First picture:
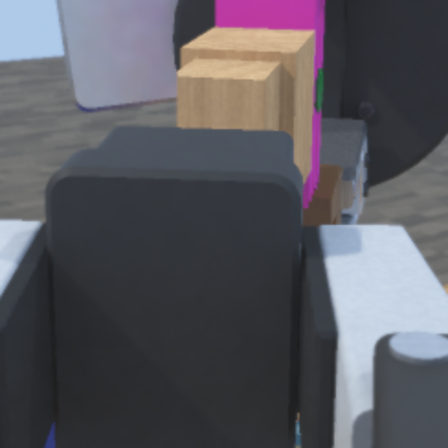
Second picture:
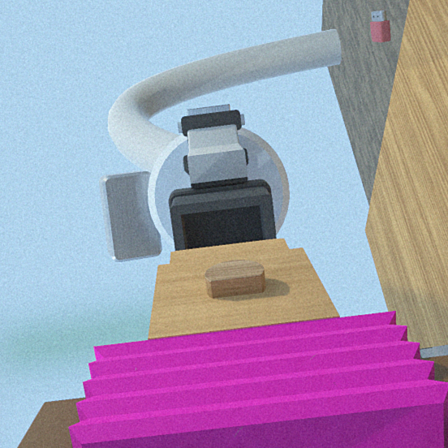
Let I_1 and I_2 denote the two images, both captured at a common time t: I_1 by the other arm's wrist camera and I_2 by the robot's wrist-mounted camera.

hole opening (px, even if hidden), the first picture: (200, 257)
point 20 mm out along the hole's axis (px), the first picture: (217, 207)
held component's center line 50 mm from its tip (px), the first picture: (268, 93)
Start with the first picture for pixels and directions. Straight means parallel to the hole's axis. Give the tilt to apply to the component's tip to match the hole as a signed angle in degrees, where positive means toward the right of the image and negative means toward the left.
+5.6°
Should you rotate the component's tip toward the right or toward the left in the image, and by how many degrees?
Toward the right, 5.6°
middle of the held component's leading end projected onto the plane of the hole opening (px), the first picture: (178, 254)
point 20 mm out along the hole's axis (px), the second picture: (227, 250)
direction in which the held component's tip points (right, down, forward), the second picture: [-0.01, -0.28, 0.96]
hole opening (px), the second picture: (224, 234)
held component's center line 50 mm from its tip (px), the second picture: (254, 412)
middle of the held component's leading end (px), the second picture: (230, 274)
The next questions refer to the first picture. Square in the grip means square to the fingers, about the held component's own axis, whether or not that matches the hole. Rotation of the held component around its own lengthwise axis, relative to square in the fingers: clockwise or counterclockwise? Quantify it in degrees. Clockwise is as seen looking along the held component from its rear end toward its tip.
0.0 degrees
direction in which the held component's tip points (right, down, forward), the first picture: [-0.18, 0.26, -0.95]
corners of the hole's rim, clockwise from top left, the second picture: (180, 214), (263, 204), (268, 253), (187, 263)
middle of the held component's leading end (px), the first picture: (220, 149)
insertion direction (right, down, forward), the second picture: [0.01, -0.18, 0.98]
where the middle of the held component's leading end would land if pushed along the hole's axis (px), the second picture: (222, 226)
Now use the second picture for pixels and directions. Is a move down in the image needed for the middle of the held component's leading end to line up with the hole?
yes
